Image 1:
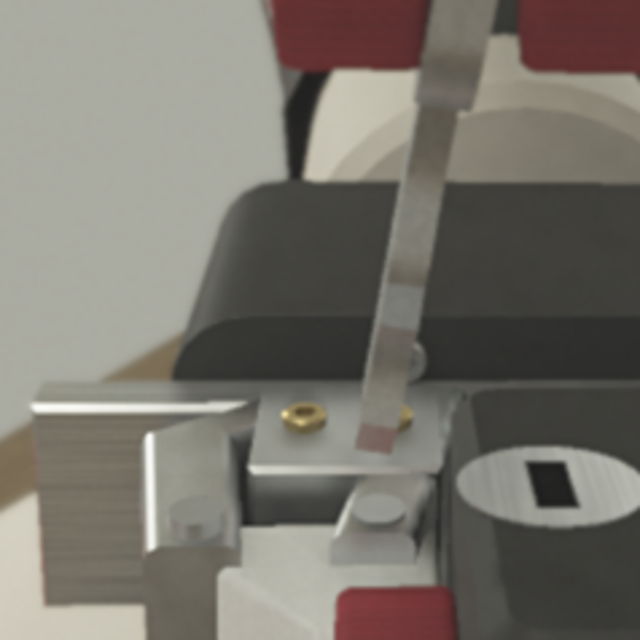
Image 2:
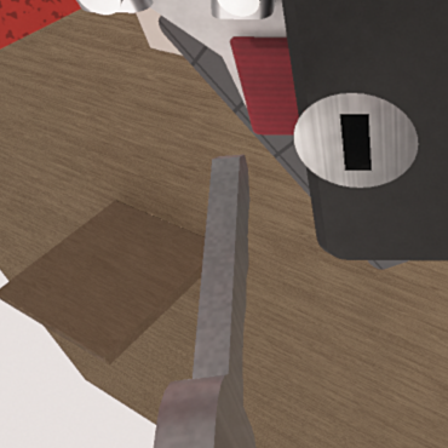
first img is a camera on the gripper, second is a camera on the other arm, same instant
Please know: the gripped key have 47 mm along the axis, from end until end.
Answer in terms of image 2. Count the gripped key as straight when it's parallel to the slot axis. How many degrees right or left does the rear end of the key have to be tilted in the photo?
10.2° left.
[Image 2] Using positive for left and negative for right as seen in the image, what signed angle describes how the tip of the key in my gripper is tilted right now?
10.2°
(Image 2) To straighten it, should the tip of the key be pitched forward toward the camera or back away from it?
The tip should be pitched back away from the camera.
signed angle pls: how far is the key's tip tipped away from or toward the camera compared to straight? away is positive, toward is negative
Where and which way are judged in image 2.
-2.9°
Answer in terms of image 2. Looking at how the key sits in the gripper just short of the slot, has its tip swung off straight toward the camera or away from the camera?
Its tip has swung 2.9° toward the camera.
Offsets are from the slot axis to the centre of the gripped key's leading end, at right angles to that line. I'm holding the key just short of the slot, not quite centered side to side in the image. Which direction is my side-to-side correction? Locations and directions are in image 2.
Rightward.
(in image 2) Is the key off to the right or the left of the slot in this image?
The left
